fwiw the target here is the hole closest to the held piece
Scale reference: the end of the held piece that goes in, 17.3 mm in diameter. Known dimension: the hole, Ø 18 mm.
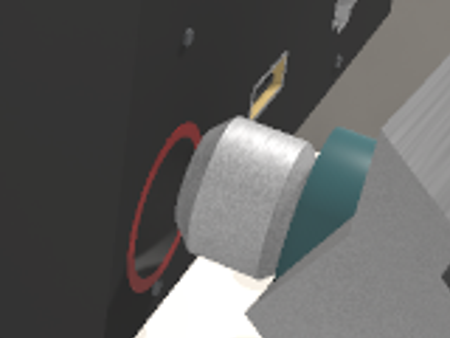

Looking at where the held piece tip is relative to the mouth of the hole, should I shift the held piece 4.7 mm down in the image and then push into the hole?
No. Tilt the held piece's back end 2° up in the image and 5° towards the camera, pivoting on its tip. Then make that move, and slide it straight in.
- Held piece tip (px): (195, 176)
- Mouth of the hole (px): (165, 207)
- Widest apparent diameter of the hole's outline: 149 px
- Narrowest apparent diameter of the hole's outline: 42 px
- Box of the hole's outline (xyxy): [133, 136, 195, 278]
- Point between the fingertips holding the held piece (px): (336, 261)
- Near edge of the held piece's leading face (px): (185, 172)
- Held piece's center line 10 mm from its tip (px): (273, 207)
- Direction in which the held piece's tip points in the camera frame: [-0.87, -0.31, 0.37]
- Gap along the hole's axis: 2.2 mm
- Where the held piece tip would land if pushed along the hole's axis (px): (178, 170)
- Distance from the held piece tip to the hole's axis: 4.7 mm
